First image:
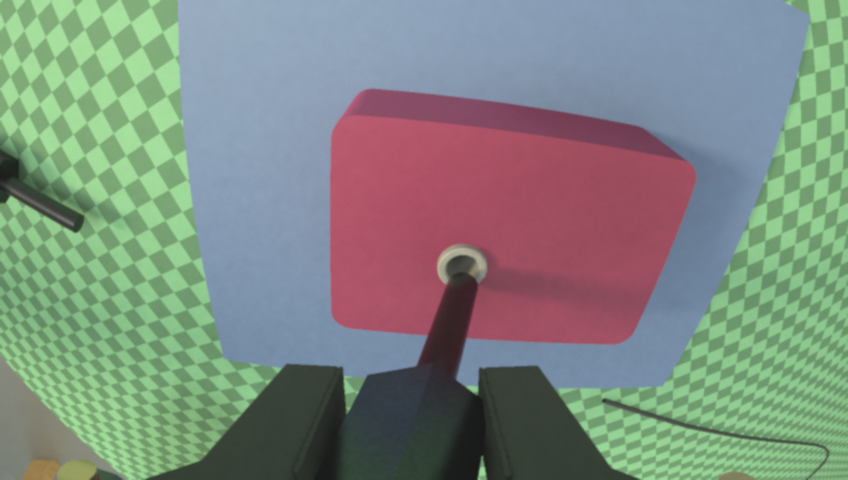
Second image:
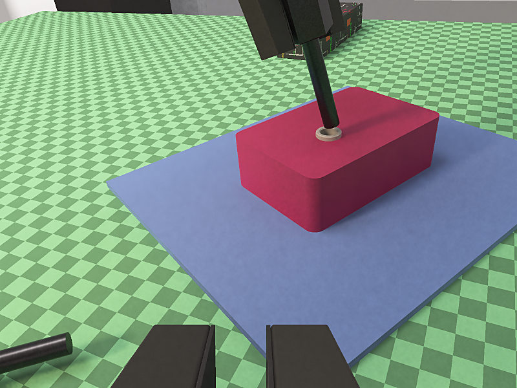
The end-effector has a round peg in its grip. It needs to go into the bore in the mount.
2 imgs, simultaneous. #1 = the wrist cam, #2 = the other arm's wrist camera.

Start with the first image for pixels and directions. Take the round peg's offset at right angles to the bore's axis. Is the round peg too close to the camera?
No.
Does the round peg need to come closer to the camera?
Yes.
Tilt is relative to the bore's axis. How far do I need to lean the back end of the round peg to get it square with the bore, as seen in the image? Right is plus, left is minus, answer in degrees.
11°
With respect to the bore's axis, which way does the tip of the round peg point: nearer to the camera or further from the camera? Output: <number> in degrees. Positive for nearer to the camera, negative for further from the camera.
-10
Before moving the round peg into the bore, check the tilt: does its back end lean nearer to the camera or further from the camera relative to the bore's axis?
Nearer
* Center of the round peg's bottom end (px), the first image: [462, 286]
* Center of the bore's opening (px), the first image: [462, 270]
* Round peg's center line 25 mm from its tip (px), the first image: [444, 346]
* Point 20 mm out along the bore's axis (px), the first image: [468, 324]
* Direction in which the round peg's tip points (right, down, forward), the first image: [0.20, -0.36, 0.91]
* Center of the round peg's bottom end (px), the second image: [331, 124]
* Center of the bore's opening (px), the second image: [328, 131]
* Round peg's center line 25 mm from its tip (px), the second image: [318, 75]
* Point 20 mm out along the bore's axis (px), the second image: [329, 90]
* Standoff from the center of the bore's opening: 4.1 mm
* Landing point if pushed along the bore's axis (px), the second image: [331, 132]
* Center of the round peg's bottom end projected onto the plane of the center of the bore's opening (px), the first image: [461, 276]
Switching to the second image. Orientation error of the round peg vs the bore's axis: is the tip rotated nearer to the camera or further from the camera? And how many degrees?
Further, 4°
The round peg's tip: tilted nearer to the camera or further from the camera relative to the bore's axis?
Further
